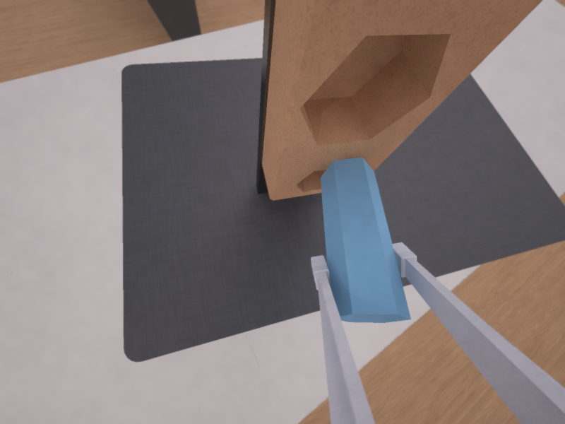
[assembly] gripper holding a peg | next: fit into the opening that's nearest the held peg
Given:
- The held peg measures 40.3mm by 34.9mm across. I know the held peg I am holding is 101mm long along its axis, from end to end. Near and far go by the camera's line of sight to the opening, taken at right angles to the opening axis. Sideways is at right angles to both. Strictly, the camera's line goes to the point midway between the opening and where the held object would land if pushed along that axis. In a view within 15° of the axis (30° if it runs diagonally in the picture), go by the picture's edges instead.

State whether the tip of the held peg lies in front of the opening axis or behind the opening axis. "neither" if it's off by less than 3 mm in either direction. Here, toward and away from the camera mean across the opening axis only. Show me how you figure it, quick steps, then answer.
Leading end at (346, 174), opening at (320, 181)
Gap along the axis ≈ 6.8 mm
Pushed straight in, it lands at (343, 167)
Its miss has a component of 5.1 px toward the viewer
Scale that way ≈ 0.49 px/mm
Offset = 5.1 / 0.49 = 10.4 mm
Answer: in front

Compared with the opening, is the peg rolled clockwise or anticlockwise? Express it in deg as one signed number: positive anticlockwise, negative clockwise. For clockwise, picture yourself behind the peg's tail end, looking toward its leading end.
18

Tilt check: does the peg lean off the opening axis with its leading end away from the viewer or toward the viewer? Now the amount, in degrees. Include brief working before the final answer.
If it were straight, the peg would be seen about 68° from end-on
It's seen about 50° from end-on
Its tail end leans 68 - 50 = 18° toward the viewer, so its leading end points away from the viewer
Answer: away, 18°

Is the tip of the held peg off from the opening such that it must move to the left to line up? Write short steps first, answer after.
Leading end at (346, 174), opening at (320, 181)
Gap along the axis ≈ 6.8 mm
Pushed straight in, it lands at (343, 167)
Its miss has a component of 26.3 px to the right
Scale that way ≈ 1.26 px/mm
Offset = 26.3 / 1.26 = 20.9 mm
Answer: yes

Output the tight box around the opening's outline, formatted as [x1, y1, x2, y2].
[297, 168, 343, 192]

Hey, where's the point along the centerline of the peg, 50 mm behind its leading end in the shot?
(356, 232)

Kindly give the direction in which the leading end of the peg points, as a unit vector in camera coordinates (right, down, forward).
[0.04, -0.84, 0.54]

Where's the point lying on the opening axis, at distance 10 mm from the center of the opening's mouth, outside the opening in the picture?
(324, 191)
